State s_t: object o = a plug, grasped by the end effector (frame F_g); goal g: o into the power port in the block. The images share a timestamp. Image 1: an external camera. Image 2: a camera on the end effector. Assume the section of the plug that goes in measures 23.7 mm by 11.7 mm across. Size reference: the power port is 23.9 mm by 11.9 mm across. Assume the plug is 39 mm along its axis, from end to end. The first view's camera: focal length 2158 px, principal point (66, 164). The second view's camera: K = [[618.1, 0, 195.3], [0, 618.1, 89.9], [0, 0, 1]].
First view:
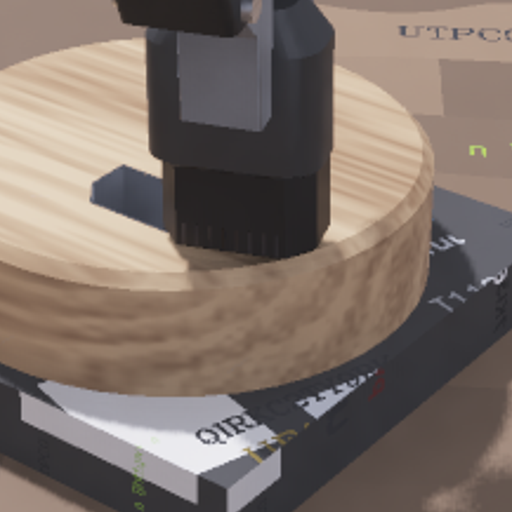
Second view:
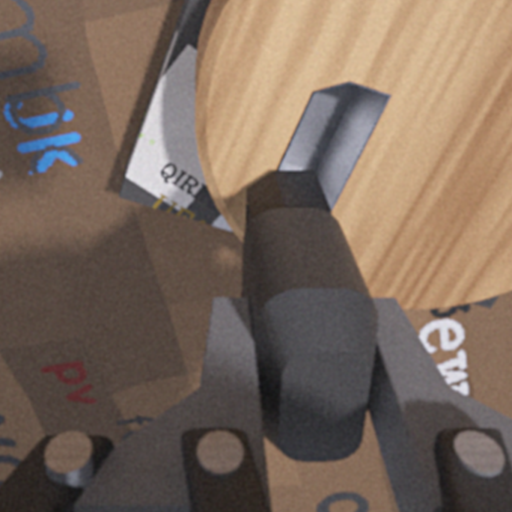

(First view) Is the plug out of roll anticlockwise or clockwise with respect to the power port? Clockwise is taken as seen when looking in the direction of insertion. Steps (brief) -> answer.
Across its tip, its midline runs from (166, 223) to (319, 245)
Matched to the power port, that would run from (178, 212) to (307, 257)
So it's rolled about 20° anticlockwise
=> Anticlockwise
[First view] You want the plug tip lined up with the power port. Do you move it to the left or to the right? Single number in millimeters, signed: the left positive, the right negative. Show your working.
Tip at (241, 234), power port at (159, 203)
Gap along the axis ≈ 1.7 mm
Pushed straight in, it lands at (241, 244)
Its miss has a component of 82.7 px to the right
Scale that way ≈ 6.63 px/mm
Offset = 82.7 / 6.63 = 12.5 mm
=> 12.5
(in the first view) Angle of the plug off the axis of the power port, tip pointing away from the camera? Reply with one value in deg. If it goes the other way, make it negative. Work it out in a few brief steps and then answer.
Tip at (241, 234)
10 mm back along its center line: (241, 174)
If it were straight, that would be at (242, 175)
The difference has a component of 0.9 px further from the camera
At about 3.3 px/mm, that's 0.9 / 3.3 = 0.3 mm
Its rear end leans asin(0.3 / 10) = 2° that way, so its tip points nearer to the camera
=> -2
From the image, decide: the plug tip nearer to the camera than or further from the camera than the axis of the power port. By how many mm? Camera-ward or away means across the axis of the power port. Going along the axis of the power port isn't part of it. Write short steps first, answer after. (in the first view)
The first view: tip at (241, 234), power port at (159, 203)
The second view: tip at (277, 227), power port at (326, 145)
Let g be the gap along the axis, d the offset away from the first view's camera, and s the offset to the right in the first view
s ≈ 12.5 mm
In the first view it looks -4.7 mm out along the axis: 0.87 g + 0.5 d - 0.01 s = -4.7
In the second view it looks -13.7 mm across the axis (right is positive): 0.99 d - 0.11 s = -13.7
Solving: g = 1.9 mm, d = -12.4 mm
=> Nearer, 12.4 mm
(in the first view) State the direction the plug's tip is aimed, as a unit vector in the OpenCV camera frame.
[0.05, 0.89, 0.45]
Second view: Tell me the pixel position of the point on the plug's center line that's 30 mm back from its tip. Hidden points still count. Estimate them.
(309, 353)
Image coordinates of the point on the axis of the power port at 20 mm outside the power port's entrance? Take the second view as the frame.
(353, 211)
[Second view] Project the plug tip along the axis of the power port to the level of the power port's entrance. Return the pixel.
(276, 222)
